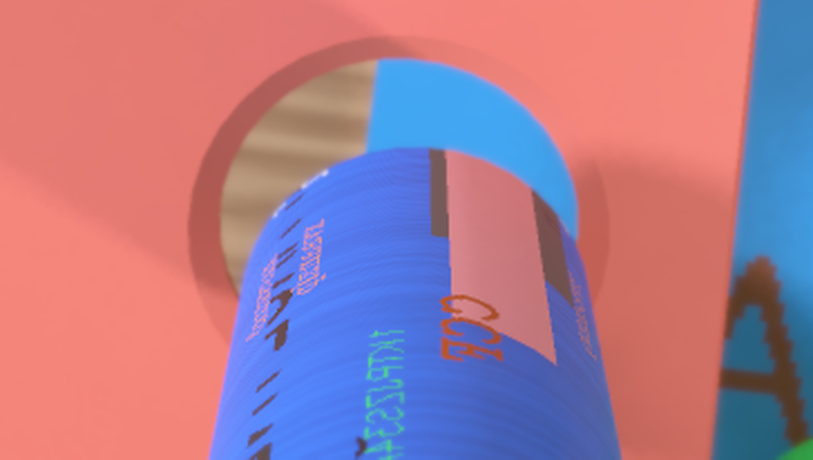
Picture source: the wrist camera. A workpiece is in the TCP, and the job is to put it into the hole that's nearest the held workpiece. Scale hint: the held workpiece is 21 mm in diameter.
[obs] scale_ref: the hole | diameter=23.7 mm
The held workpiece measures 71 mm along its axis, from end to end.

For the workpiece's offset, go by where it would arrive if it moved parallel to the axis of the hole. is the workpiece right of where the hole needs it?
yes

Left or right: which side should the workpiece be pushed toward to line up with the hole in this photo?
left
